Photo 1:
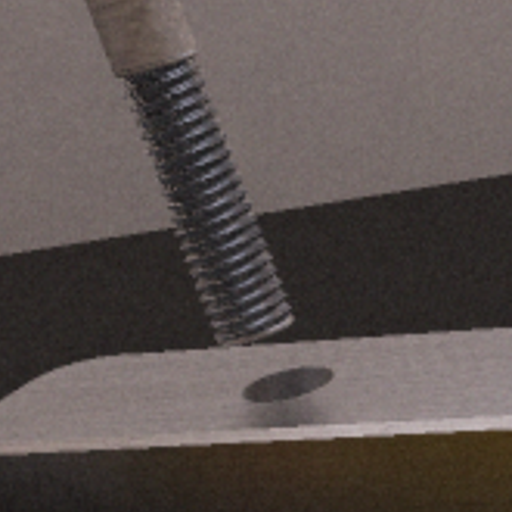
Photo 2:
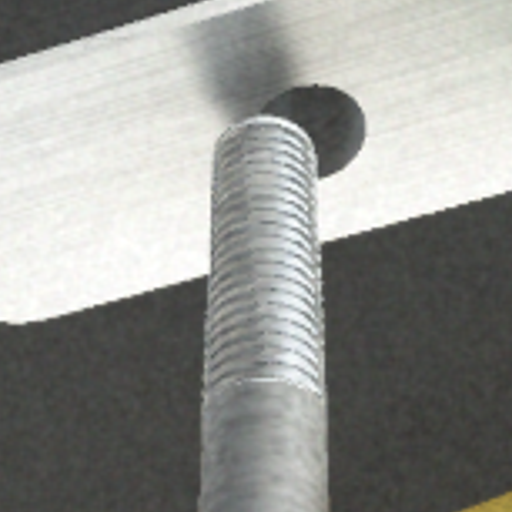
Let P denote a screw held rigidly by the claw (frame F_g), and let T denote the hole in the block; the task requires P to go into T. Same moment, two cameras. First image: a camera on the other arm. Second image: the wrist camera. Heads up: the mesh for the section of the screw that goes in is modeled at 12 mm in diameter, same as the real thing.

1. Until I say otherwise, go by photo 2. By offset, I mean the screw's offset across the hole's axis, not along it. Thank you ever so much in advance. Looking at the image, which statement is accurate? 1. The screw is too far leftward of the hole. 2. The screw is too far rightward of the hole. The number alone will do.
1
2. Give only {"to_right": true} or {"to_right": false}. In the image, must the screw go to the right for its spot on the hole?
{"to_right": true}
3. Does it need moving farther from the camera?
Yes.
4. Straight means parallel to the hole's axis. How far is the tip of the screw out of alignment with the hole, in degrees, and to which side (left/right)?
6 degrees, right
